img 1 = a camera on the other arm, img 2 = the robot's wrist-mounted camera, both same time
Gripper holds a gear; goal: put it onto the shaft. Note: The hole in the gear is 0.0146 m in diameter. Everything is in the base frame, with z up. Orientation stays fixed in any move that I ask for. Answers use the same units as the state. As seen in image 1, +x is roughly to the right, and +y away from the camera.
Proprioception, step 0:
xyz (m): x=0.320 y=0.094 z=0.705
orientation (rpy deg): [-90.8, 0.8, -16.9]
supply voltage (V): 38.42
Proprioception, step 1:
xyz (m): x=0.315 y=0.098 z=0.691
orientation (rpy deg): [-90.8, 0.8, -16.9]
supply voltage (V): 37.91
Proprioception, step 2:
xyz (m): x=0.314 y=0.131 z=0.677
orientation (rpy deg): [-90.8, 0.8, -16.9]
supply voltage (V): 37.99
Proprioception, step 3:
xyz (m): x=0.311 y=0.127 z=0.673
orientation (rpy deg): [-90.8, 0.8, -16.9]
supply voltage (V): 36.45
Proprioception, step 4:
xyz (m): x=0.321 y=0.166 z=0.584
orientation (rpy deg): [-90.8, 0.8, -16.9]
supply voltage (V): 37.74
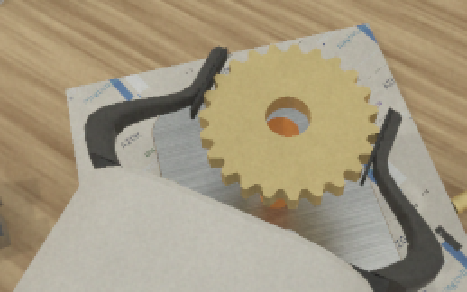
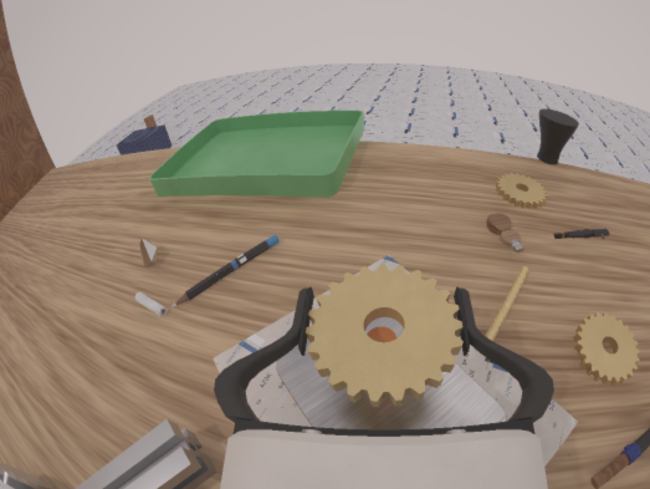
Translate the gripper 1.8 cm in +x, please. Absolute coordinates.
x=0.339 y=0.166 z=0.584
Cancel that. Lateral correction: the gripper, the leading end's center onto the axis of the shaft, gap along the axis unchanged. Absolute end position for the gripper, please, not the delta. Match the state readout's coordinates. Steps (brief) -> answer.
Now at x=0.321 y=0.166 z=0.584
Move by x=-0.002 y=-0.002 z=0.000
x: 0.321 - 0.002 = 0.319
y: 0.166 - 0.002 = 0.164
z: 0.584 + 0.000 = 0.584
Final answer: x=0.319 y=0.164 z=0.584
